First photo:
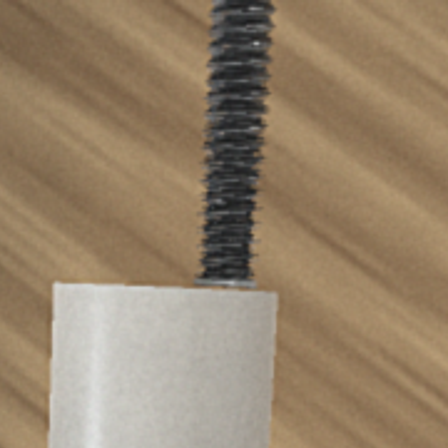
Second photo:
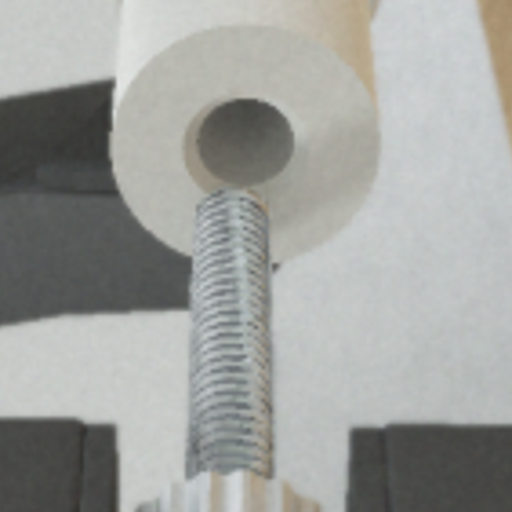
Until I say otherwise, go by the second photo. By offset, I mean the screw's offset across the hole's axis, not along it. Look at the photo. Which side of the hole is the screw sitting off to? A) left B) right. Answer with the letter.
A
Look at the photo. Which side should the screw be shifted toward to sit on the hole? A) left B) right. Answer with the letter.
B
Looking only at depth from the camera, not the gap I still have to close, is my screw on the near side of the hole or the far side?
It's on the far side.
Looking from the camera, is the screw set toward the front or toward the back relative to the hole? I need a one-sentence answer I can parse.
It is set toward the back.
